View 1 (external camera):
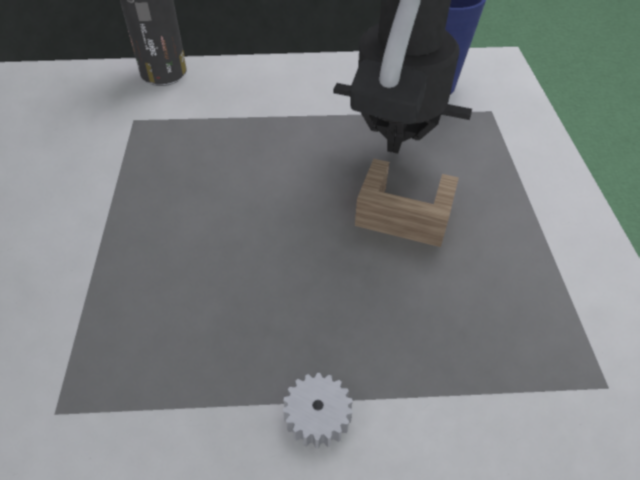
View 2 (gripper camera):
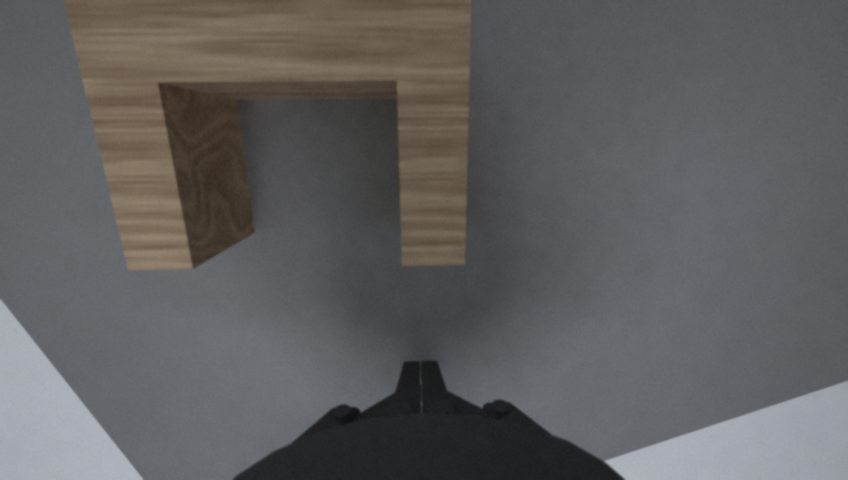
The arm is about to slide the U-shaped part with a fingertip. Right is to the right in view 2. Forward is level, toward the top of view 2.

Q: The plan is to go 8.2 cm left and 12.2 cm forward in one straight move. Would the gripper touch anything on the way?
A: Yes.
